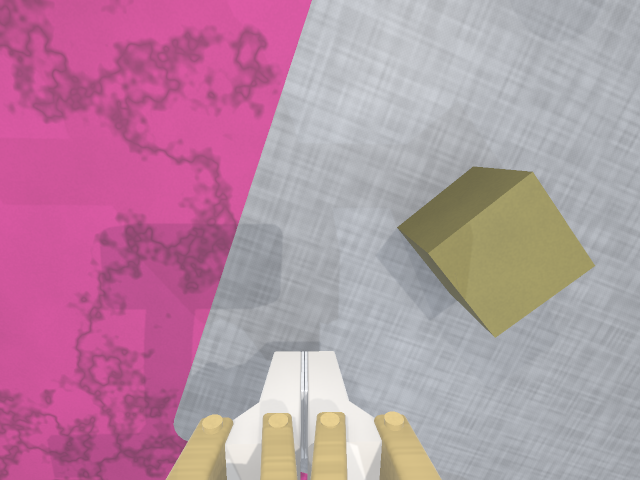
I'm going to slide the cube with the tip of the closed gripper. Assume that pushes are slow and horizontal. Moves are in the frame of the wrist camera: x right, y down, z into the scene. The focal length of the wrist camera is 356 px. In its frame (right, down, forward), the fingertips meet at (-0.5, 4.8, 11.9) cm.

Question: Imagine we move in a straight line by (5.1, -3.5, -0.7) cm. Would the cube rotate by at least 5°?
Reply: Yes

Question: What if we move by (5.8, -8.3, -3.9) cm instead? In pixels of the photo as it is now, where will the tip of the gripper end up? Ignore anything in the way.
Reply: (553, 82)
